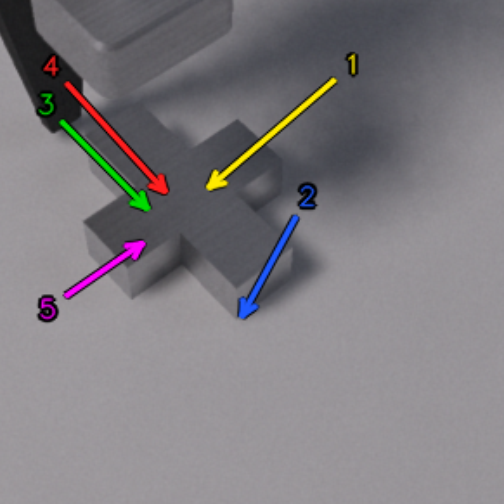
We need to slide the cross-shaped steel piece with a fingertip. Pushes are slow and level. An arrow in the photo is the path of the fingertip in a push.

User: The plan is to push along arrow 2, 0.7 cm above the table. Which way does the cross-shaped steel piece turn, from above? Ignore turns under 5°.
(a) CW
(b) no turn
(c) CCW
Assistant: a
